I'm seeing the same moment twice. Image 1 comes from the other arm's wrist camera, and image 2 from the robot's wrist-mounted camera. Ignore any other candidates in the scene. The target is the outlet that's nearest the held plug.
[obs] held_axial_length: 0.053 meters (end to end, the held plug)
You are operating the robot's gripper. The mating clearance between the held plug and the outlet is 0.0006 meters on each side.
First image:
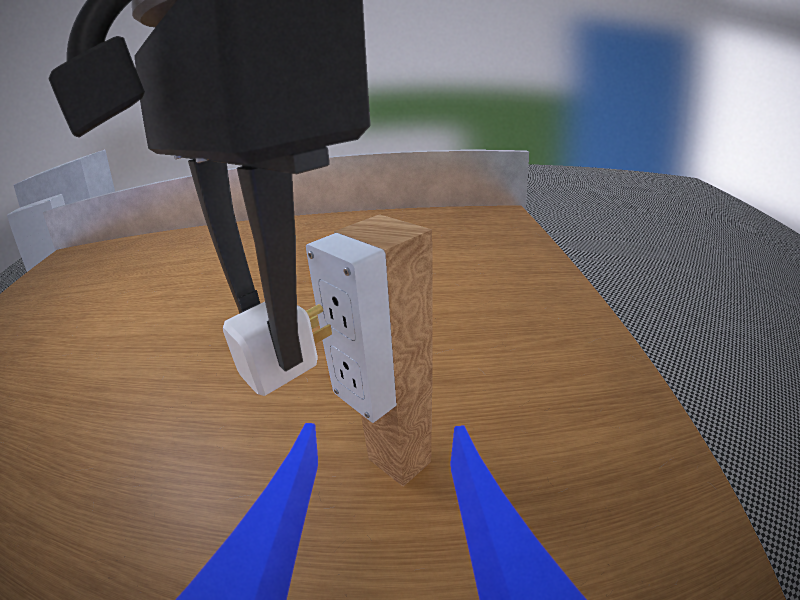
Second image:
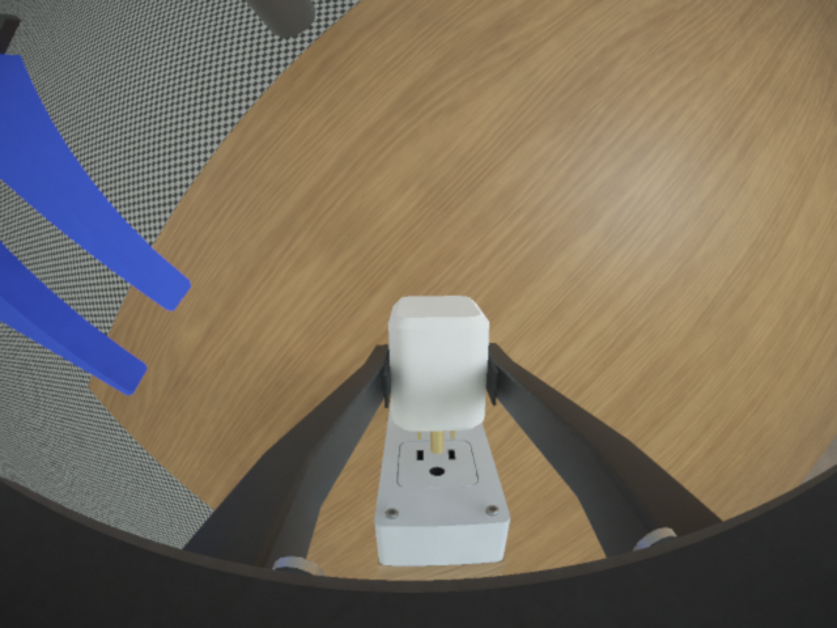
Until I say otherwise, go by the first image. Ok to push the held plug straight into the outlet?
Yes. It's lined up and straight, so slide it straight in.
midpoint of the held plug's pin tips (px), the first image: (322, 316)
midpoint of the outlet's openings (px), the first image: (336, 310)
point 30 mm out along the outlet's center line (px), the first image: (292, 333)
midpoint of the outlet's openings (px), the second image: (436, 462)
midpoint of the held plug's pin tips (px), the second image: (436, 442)
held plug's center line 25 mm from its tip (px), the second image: (436, 382)
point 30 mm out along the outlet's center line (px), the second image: (437, 394)
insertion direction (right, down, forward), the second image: [0.01, 0.97, 0.24]
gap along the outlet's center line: 9.7 mm
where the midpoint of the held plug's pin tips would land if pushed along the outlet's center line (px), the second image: (436, 463)
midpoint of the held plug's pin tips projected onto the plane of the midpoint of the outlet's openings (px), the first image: (336, 309)
